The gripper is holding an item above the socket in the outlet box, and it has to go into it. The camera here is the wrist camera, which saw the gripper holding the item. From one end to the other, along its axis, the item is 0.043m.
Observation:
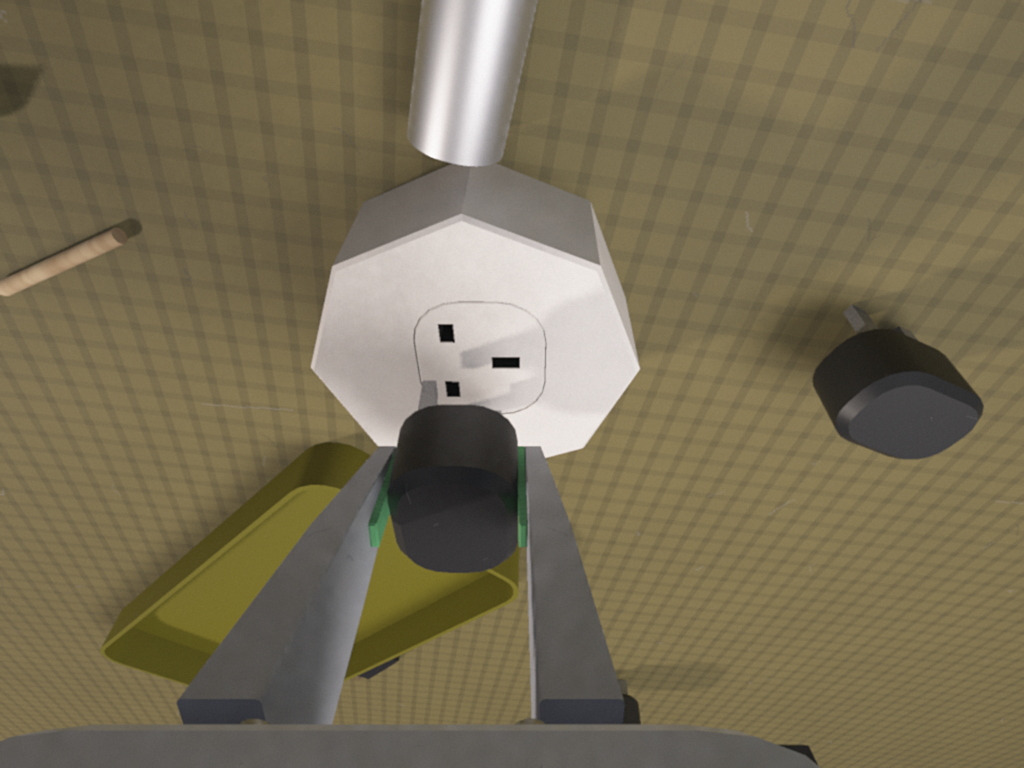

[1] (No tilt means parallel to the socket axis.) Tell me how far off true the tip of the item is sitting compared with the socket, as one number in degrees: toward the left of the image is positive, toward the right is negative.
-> 2°
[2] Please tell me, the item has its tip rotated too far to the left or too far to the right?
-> Too far to the left.
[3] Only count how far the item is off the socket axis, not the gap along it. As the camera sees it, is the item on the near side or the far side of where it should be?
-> the far side
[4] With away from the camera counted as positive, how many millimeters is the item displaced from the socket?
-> 15 mm
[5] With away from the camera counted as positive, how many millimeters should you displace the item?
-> -15 mm
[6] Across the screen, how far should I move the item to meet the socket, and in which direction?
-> 3 mm to the right
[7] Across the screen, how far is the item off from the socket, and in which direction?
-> 3 mm to the left
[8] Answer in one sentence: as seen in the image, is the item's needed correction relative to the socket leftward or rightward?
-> Its needed correction is rightward.
